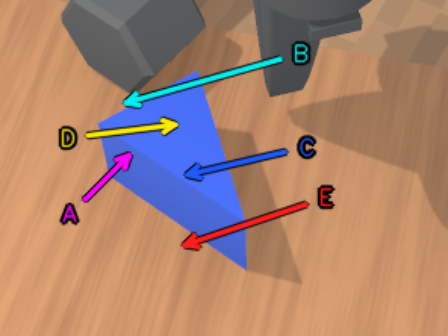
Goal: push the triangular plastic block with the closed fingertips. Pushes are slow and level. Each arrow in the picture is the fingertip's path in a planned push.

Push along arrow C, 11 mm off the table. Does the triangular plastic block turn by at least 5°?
No
